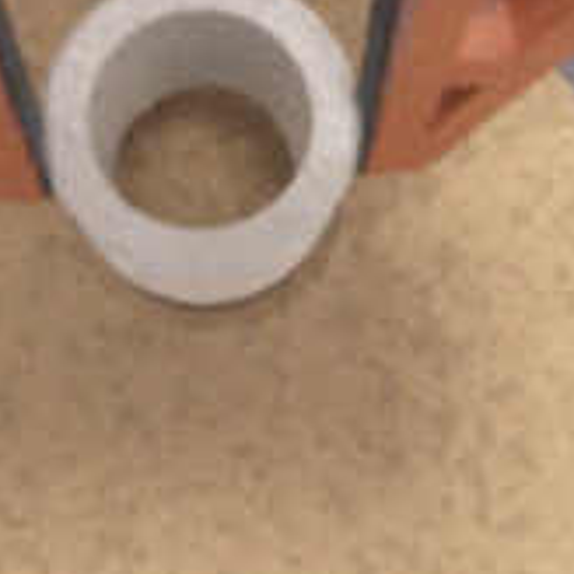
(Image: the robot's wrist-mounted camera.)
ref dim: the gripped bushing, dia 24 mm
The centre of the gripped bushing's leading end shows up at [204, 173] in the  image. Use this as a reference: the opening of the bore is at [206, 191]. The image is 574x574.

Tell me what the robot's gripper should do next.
It's lined up and straight, so slide it straight in.
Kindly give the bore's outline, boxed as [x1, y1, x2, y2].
[89, 78, 324, 310]
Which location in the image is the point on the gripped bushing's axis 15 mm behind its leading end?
[201, 139]
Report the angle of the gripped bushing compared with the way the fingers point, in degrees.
14 degrees
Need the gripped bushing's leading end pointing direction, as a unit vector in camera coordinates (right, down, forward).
[0.03, 0.25, 0.97]
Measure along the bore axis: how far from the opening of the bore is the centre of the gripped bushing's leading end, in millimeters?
Can't tell exactly from nearly end-on: roughly 0 to 12 mm. A side view would settle it.
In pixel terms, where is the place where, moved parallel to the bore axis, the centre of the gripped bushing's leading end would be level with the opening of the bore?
[205, 192]
